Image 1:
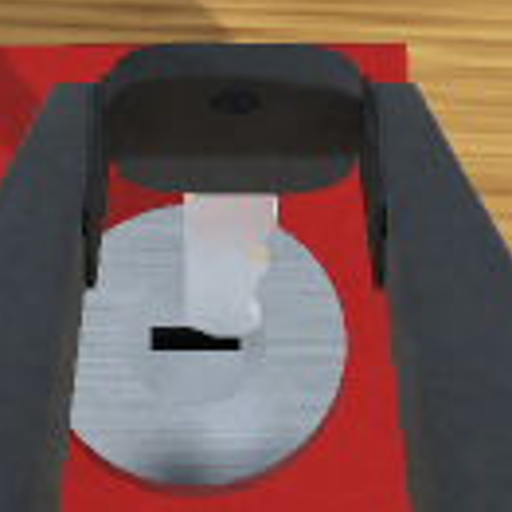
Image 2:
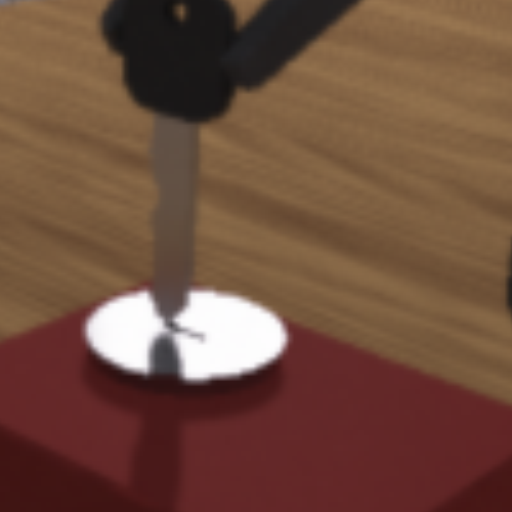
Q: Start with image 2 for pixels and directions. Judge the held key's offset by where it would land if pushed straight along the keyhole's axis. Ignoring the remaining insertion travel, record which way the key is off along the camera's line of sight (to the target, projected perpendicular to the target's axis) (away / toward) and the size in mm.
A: Away, 2 mm
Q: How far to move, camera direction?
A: 2 mm toward the camera.
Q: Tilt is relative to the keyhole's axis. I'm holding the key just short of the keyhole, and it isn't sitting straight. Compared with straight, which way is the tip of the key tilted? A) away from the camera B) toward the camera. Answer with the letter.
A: B
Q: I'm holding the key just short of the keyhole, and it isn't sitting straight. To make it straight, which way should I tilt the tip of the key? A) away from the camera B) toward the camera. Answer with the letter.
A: A
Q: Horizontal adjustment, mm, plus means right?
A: 3 mm
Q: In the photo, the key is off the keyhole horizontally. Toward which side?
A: The left side
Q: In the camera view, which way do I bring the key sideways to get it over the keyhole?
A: To the right
